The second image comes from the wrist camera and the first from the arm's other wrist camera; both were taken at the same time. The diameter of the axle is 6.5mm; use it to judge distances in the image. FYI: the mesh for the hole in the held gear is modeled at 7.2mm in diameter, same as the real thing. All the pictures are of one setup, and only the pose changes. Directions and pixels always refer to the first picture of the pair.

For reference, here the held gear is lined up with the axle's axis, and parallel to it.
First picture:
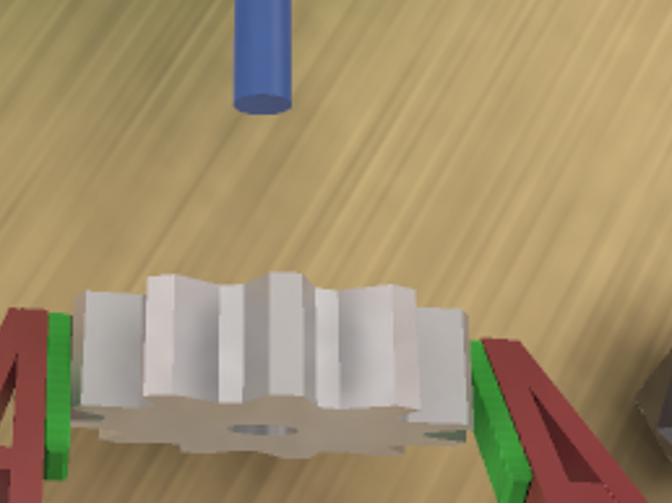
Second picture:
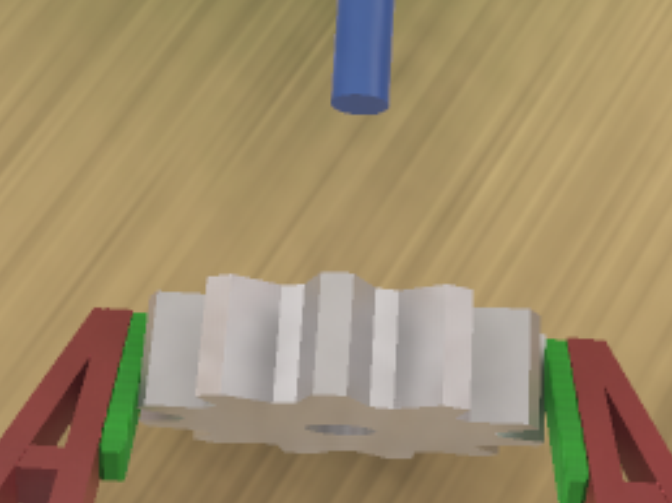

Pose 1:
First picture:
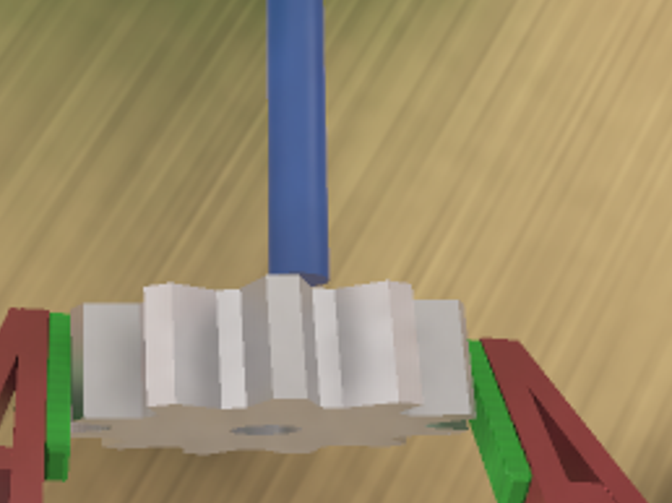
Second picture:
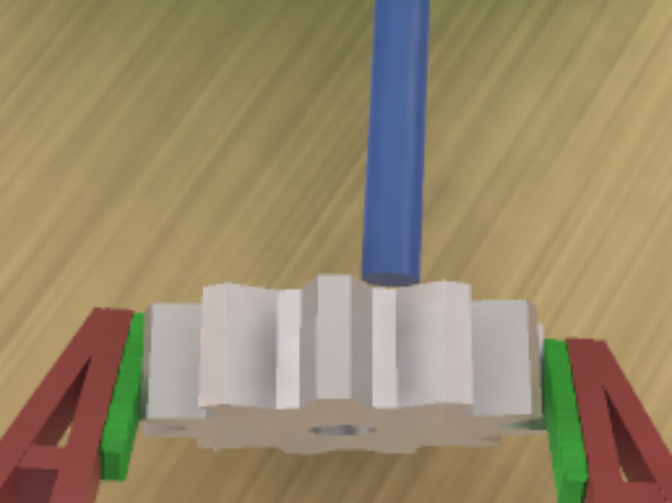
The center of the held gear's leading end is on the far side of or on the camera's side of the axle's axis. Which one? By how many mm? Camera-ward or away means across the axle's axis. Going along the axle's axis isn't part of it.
camera's side, 4 mm
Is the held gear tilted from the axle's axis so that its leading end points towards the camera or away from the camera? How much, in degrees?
towards, 1°
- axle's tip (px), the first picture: (298, 280)
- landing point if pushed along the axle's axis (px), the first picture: (259, 270)
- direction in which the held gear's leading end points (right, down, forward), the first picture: [0.00, -0.93, 0.38]

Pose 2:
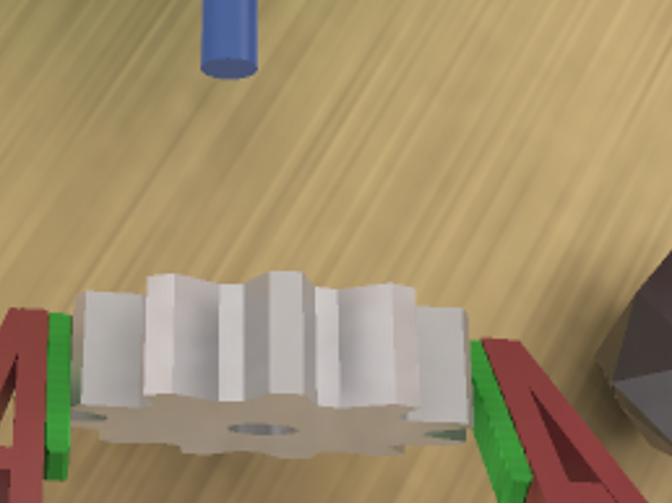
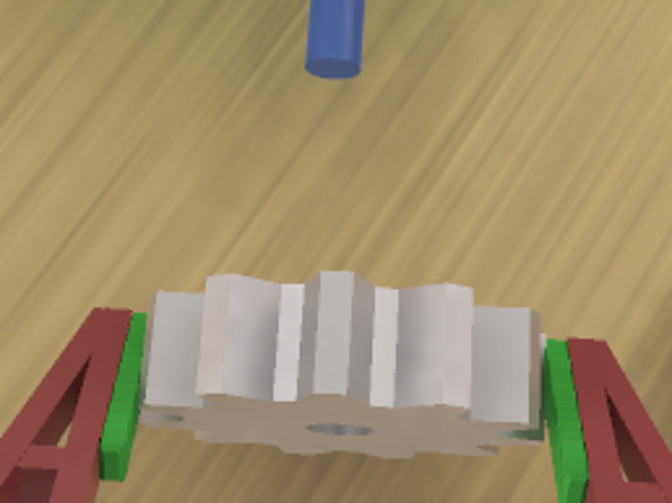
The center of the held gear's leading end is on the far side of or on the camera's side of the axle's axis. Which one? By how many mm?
camera's side, 3 mm
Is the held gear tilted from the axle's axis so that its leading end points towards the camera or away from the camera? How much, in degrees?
0°
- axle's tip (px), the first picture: (228, 68)
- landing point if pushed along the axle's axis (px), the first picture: (262, 59)
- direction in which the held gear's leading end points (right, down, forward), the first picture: [0.05, -0.92, 0.39]

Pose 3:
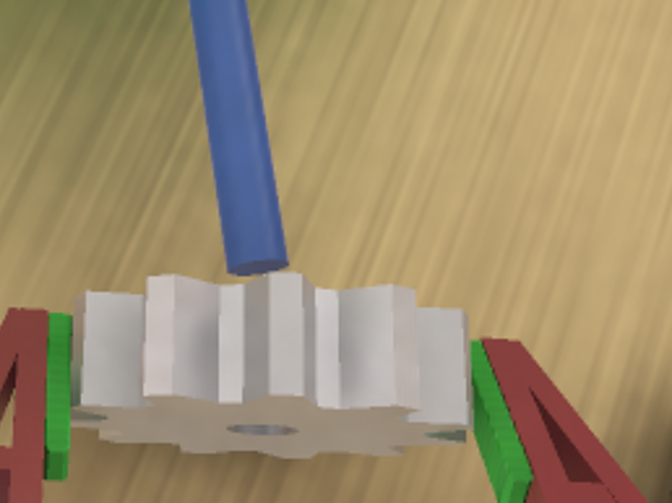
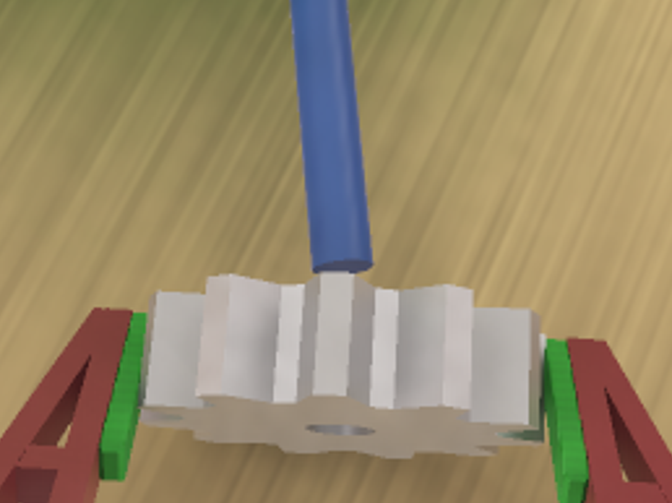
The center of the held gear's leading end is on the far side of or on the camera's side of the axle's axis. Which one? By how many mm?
far side, 2 mm
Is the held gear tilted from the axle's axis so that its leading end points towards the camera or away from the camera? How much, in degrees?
away, 2°
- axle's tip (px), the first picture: (258, 267)
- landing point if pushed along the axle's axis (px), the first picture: (255, 272)
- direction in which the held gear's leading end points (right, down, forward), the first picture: [0.05, -0.92, 0.39]

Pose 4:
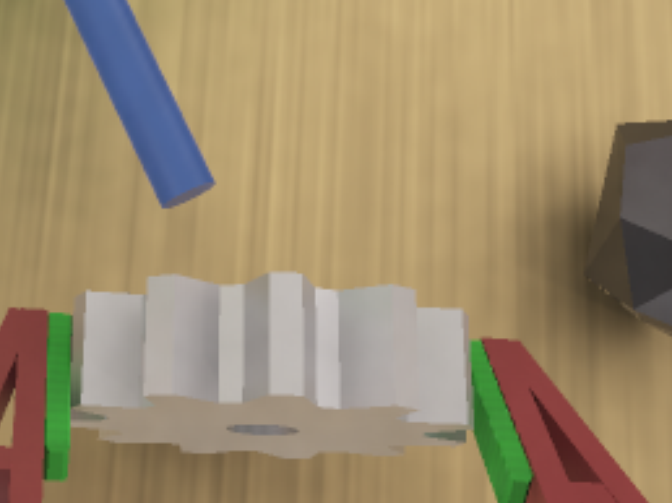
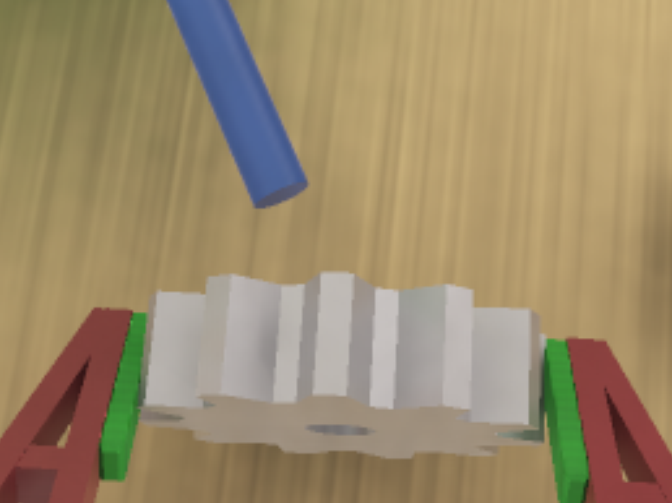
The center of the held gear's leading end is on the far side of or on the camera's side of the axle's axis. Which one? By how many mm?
camera's side, 2 mm
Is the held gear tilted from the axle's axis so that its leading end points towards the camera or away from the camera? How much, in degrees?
away, 10°
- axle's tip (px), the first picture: (188, 195)
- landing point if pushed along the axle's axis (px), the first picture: (198, 188)
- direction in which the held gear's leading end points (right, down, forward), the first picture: [0.05, -0.92, 0.39]
